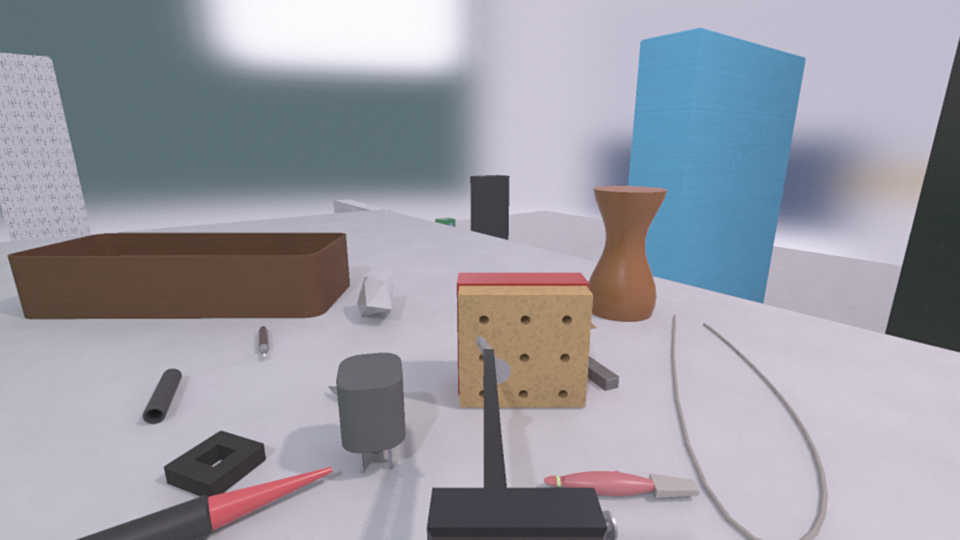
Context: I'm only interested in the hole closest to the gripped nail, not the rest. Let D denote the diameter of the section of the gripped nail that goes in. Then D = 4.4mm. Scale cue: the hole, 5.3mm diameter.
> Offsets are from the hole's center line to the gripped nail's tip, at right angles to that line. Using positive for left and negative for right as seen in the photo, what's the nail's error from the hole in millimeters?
+3 mm
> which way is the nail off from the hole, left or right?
left
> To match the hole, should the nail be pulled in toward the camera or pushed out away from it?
Pushed out
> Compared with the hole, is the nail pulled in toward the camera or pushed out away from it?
Pulled in
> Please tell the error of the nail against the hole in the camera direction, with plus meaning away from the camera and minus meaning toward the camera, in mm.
-3 mm
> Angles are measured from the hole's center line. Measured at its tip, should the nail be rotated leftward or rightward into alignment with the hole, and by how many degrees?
Rightward, 12°
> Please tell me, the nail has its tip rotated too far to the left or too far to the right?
Too far to the left.
